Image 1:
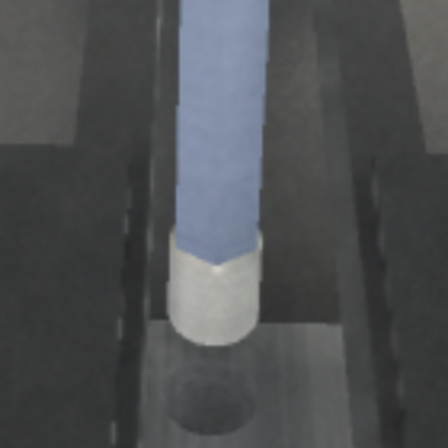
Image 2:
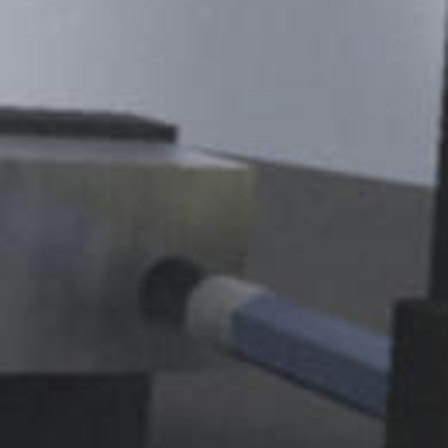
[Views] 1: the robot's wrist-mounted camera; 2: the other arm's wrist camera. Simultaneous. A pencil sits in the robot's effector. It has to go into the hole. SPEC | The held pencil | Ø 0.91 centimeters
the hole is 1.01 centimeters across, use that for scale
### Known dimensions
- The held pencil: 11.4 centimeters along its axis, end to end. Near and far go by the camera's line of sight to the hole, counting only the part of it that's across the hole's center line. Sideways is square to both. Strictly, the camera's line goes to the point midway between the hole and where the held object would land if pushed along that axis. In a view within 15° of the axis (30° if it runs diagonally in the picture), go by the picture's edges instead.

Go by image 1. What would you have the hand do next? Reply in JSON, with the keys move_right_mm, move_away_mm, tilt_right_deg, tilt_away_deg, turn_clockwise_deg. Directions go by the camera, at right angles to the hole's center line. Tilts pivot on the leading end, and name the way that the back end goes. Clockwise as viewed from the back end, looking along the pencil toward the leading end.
{"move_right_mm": 0.0, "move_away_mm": 0.0, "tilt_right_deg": 0, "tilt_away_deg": 0, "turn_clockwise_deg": 0}
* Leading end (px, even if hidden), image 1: (213, 317)
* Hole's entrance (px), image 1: (210, 395)
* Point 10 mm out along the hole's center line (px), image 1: (212, 325)
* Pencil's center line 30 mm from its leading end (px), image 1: (221, 79)
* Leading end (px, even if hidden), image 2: (213, 310)
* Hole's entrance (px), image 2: (172, 294)
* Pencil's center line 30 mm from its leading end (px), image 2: (338, 361)
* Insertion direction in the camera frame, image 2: [-0.49, 0.04, 0.87]
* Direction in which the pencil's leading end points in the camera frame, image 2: [-0.49, 0.04, 0.87]
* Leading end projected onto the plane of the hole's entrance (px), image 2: (172, 294)
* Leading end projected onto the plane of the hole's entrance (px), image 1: (210, 395)
